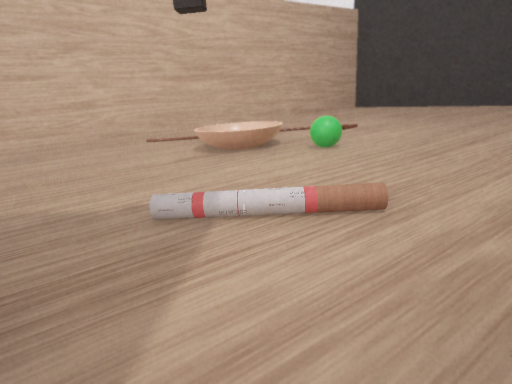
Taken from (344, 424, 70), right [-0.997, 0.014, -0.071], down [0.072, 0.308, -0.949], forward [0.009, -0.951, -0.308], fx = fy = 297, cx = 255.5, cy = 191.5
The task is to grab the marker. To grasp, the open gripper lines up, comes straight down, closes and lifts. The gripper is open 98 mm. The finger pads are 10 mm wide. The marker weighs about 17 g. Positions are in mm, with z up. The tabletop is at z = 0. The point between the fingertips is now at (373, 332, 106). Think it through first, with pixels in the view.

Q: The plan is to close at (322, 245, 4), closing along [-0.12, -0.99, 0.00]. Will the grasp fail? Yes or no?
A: Open fingertips: (296, 236) and (293, 180)
Their height above the table: 4 mm
Way in: clear.
The fingers overlap it by 12 mm from their tips.
Width at the pads: 16 mm
Once gripped, the pads press on it head-on.
Weight: about 17 g
Center of mass: (266, 201), 17 mm horizontally from the middle of where it's gripped
The pads can hold that.
Answer: No
